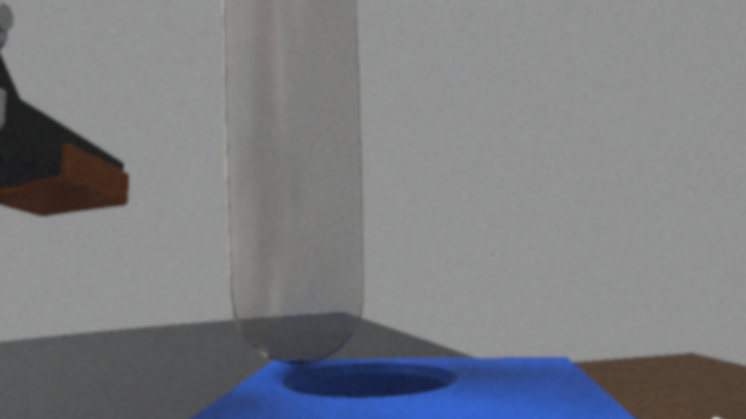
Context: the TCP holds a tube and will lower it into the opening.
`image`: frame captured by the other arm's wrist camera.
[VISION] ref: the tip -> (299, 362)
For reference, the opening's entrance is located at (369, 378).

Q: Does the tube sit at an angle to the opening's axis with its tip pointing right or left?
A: left

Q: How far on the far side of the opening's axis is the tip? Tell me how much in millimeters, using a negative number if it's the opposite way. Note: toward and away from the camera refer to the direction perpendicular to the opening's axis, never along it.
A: 12.4

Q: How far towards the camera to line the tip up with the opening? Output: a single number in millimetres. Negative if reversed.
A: 12.4

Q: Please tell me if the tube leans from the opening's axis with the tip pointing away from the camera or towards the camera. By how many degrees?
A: away, 1 degree

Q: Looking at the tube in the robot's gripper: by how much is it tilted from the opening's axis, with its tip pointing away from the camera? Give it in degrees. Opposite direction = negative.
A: 1

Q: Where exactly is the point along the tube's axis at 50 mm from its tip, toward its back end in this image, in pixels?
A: (293, 127)

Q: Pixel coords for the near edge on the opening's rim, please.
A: (375, 395)

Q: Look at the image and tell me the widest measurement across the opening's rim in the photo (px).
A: 156 px

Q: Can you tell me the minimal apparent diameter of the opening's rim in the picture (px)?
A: 31 px

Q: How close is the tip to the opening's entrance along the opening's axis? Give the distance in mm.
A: 1.7 mm

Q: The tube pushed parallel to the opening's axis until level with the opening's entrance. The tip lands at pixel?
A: (299, 369)

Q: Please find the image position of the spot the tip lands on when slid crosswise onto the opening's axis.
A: (369, 369)

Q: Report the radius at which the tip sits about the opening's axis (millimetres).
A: 18.9 mm
